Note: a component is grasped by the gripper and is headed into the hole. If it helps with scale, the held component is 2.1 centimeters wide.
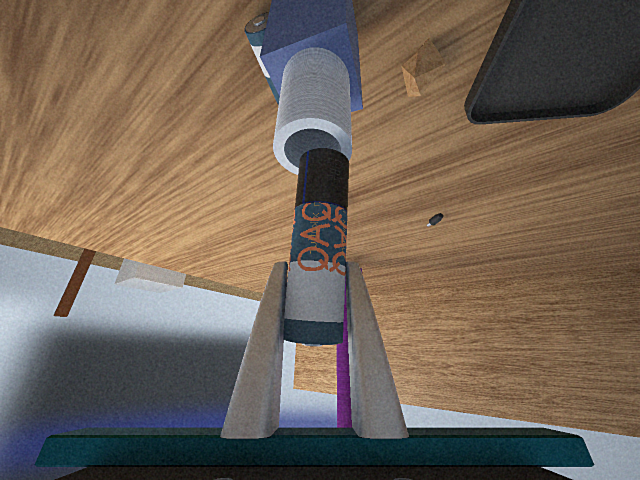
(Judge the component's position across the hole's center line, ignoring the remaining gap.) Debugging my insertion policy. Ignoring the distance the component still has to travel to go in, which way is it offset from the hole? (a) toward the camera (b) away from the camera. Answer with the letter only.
b
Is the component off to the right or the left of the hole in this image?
The right
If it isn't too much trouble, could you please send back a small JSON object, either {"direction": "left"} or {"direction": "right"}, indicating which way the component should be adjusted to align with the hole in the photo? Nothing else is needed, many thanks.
{"direction": "left"}
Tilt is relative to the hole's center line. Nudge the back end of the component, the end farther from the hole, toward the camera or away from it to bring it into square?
Toward the camera
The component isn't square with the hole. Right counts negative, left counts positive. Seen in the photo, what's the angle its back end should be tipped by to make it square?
-2°
